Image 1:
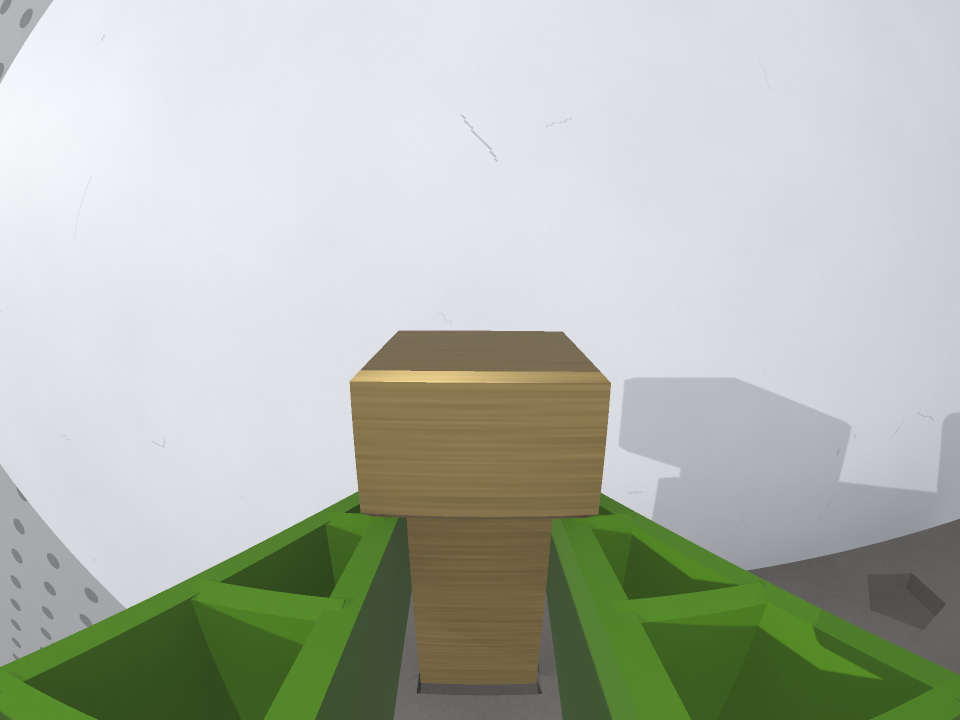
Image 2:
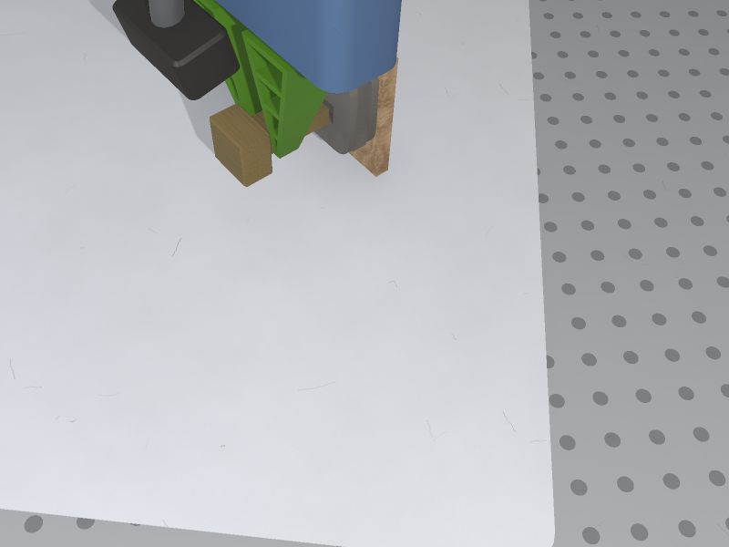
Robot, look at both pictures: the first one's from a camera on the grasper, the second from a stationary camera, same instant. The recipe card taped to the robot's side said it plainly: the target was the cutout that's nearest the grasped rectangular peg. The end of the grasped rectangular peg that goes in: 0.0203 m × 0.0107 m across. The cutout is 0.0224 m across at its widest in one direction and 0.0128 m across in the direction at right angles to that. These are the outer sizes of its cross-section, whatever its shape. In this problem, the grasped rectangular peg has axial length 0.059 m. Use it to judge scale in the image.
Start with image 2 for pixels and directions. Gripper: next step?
It's lined up and straight, so push it straight in.
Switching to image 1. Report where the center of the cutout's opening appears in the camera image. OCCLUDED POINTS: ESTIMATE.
[479, 670]
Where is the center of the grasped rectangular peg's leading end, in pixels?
[478, 663]
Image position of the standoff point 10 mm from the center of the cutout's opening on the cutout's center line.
[479, 634]
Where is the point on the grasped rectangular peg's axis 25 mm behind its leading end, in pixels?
[479, 559]
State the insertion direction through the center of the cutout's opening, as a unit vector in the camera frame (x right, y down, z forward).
[-0.01, 0.98, 0.22]
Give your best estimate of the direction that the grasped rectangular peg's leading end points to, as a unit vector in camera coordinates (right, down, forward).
[-0.01, 0.98, 0.22]
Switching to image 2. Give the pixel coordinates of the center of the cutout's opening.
[320, 104]
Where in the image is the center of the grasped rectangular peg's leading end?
[317, 105]
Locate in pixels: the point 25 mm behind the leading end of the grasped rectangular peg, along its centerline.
[280, 125]
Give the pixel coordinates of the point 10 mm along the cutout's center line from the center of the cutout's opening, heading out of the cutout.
[305, 111]
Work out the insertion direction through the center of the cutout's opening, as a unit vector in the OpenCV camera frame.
[0.76, -0.50, 0.41]
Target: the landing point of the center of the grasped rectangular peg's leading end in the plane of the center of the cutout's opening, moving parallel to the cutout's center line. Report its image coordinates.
[320, 104]
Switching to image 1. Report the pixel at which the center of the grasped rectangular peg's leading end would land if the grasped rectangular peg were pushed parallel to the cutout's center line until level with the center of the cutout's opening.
[478, 671]
